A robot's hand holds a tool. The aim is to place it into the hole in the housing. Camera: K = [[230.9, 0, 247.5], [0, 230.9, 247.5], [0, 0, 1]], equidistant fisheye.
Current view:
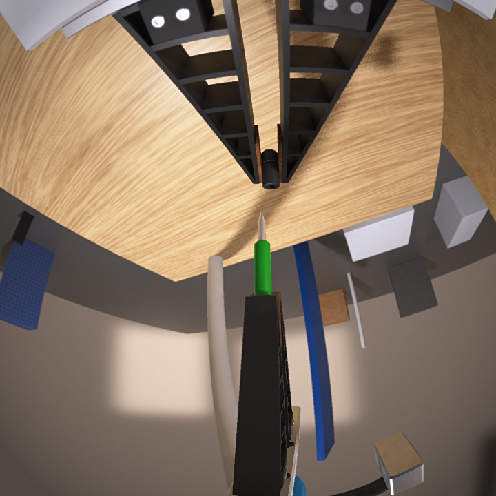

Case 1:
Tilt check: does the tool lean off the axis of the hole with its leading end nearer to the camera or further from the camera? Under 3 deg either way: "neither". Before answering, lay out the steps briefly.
If it were straight, the tool would be seen about 75° from end-on
It's seen about 67° from end-on
Its back end leans 75 - 67 = 8° nearer to the camera, so its leading end points further from the camera
So: further
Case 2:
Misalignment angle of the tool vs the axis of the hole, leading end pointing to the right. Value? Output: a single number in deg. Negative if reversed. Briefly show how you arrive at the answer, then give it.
Leading end at [261, 211]
30 mm back along its center line: [262, 260]
If it were straight, that would be at [262, 261]
The difference has a component of 0.1 px to the right
At about 1.72 px/mm, that's 0.1 / 1.72 = 0.1 mm
Its back end leans asin(0.1 / 30) = 0° that way
So: 0
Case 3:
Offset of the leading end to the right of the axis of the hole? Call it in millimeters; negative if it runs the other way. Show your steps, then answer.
Leading end at [261, 211], hole at [271, 186]
Gap along the axis ≈ 13.4 mm
Pushed straight in, it lands at [260, 191]
Its miss has a component of 10.6 px to the left
Scale that way ≈ 1.65 px/mm
Offset = 10.6 / 1.65 = 6.4 mm
So: -6.4
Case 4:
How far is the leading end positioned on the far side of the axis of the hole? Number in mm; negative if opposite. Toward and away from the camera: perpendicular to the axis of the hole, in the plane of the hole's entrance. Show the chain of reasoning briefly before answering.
Leading end at [261, 211], hole at [271, 186]
Gap along the axis ≈ 13.4 mm
Pushed straight in, it lands at [260, 191]
Its miss has a component of 3.9 px further from the camera
Scale that way ≈ 0.56 px/mm
Offset = 3.9 / 0.56 = 7.0 mm
So: 7.0
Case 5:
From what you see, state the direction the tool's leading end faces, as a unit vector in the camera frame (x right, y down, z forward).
[-0.01, -0.97, 0.25]
